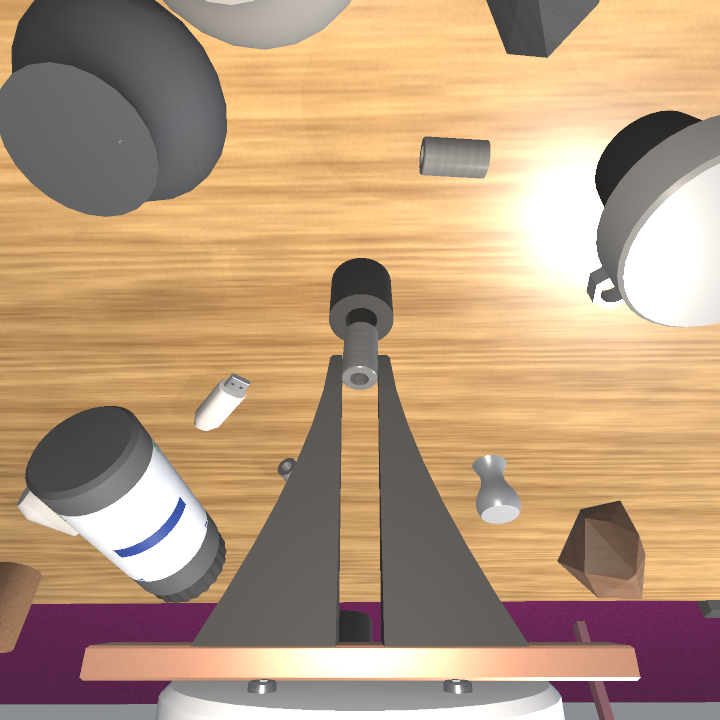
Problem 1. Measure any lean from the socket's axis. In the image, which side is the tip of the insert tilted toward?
Right
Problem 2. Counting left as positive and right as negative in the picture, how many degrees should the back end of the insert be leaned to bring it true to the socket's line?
-2°
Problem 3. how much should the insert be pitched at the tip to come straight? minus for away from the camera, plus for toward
-2°
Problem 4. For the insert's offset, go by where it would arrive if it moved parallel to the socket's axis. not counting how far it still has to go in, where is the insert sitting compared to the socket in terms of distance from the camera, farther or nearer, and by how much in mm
nearer, 4 mm
